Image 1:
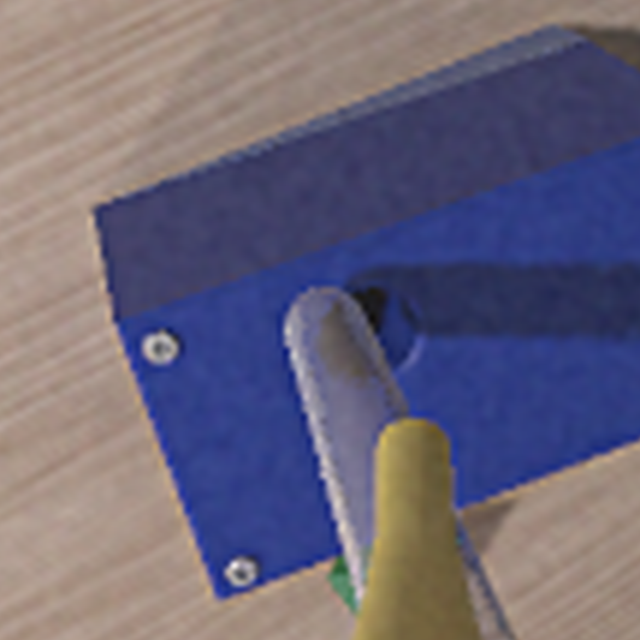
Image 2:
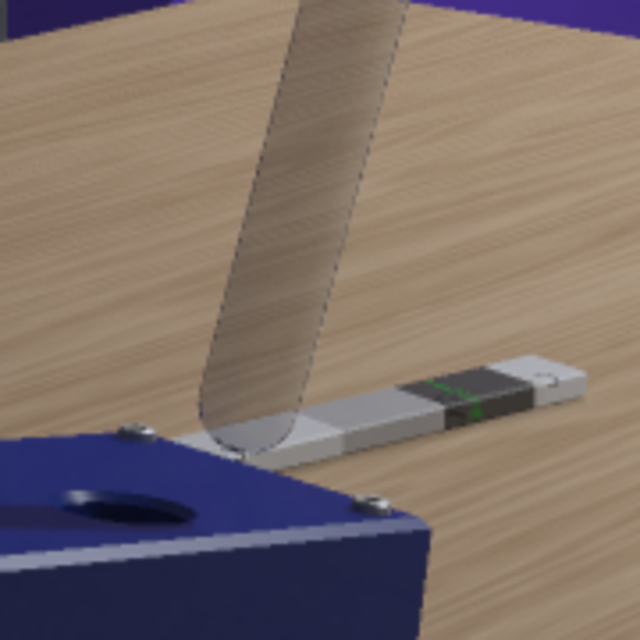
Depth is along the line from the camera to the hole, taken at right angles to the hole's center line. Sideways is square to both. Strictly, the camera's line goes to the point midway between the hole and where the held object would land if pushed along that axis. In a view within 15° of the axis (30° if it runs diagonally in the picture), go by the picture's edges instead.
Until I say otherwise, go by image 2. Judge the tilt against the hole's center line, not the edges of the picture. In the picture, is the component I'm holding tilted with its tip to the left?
Yes

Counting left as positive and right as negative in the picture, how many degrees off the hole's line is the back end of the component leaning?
-8.3°

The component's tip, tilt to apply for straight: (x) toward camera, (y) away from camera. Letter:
x

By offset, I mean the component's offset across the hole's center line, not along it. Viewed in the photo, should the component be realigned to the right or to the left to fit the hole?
Left

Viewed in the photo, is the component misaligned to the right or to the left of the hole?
Right

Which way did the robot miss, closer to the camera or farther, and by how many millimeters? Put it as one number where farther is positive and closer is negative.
-2.1 mm

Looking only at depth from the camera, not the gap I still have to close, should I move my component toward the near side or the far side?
Toward the far side.
